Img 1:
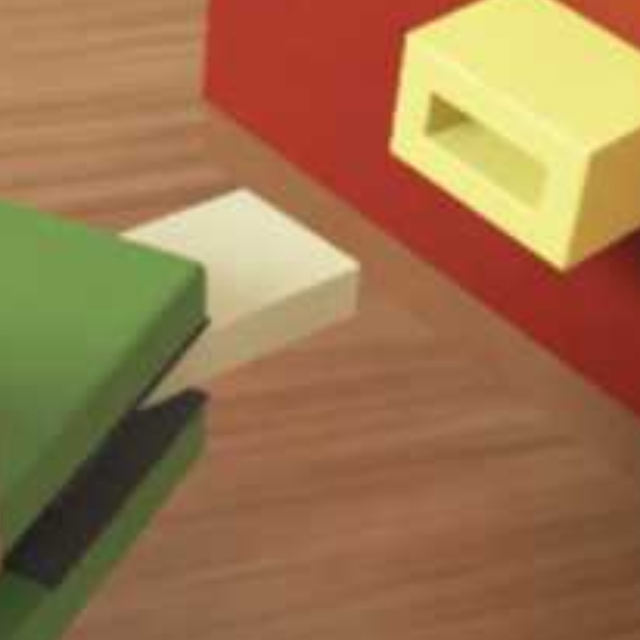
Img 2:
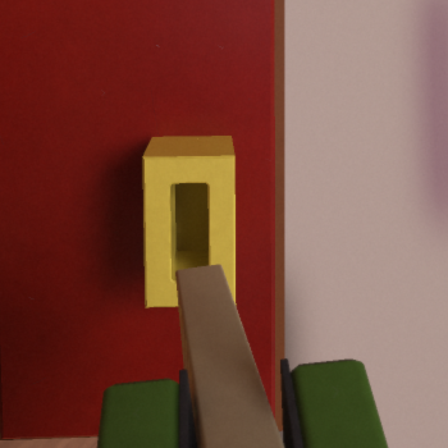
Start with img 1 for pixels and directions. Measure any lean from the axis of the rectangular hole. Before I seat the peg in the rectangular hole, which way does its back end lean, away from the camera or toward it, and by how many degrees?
Toward the camera, by 5 degrees.

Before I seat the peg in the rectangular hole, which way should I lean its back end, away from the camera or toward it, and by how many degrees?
Away from the camera, by 5 degrees.

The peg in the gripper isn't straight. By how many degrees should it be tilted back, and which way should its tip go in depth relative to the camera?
5°, tip toward the camera

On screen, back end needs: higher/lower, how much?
Lower, 4°

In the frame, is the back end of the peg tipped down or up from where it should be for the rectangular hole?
up

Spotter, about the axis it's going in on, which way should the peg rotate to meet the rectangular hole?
Clockwise

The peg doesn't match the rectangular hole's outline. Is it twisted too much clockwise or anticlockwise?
anticlockwise

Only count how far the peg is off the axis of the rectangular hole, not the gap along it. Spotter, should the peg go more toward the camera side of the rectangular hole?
No

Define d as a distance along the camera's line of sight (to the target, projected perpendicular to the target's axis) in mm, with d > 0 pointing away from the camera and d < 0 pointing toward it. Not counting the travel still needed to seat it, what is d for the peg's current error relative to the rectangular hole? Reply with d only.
-4.0

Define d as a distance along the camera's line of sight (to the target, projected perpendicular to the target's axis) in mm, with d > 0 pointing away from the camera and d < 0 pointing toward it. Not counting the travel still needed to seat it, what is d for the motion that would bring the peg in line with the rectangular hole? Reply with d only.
4.0
